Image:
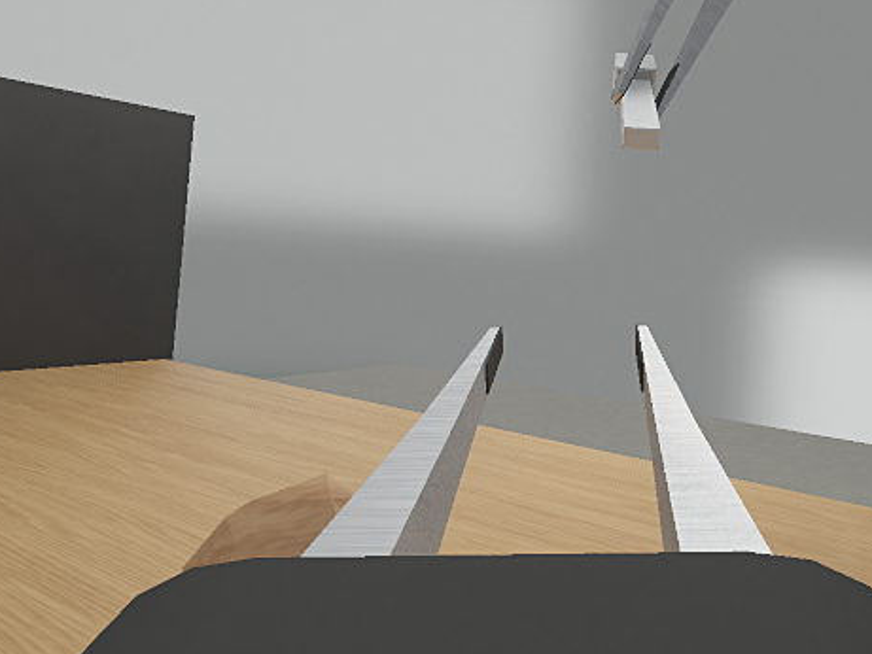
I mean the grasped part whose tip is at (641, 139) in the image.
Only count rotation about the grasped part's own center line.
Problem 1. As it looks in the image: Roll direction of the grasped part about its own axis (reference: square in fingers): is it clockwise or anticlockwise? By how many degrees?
31° anticlockwise
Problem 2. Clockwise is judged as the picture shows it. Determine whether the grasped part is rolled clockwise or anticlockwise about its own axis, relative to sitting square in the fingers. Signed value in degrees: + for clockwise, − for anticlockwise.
-31
